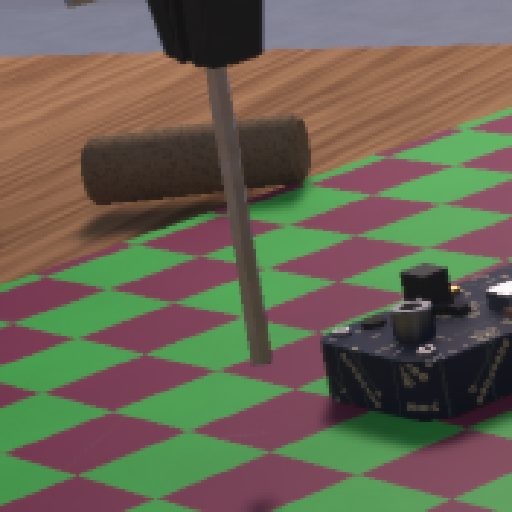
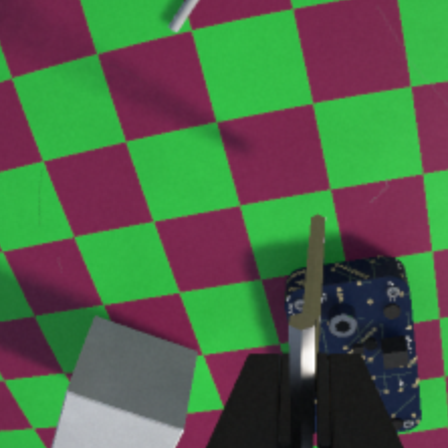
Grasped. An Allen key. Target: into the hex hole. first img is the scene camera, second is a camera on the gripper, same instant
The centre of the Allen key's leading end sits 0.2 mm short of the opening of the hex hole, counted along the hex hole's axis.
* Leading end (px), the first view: (262, 363)
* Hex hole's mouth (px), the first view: (410, 306)
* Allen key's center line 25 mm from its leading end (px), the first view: (243, 243)
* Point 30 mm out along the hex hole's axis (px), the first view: (386, 166)
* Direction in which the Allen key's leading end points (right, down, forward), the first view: [0.15, 0.99, 0.06]
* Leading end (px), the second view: (318, 220)
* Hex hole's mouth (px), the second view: (342, 326)
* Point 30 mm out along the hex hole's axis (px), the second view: (347, 393)
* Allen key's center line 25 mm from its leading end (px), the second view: (314, 269)
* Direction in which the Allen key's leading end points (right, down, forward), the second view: [0.05, -0.55, 0.84]
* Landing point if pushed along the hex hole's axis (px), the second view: (318, 220)
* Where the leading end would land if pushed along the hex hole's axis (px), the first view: (262, 364)

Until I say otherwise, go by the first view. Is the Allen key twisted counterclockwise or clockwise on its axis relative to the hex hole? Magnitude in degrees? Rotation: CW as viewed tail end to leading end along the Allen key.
Hard to tell from this view: probably between 28 degrees clockwise and 6 degrees counterclockwise. A closer look or another angle would help.

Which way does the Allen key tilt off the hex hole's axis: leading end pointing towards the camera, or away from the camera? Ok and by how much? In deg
3 degrees away

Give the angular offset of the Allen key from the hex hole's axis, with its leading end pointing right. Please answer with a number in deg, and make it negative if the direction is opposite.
-1

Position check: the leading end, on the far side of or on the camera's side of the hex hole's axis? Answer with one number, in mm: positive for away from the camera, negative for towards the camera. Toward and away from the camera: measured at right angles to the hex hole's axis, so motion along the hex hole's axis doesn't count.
-23.4

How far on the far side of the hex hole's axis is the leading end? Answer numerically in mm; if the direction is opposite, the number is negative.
-23.4

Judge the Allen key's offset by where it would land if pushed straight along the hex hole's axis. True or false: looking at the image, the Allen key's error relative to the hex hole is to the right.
False

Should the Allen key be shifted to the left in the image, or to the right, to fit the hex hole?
It should be shifted to the right.

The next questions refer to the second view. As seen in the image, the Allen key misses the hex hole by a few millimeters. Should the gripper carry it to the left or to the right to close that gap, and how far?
To the right, 5.6 mm
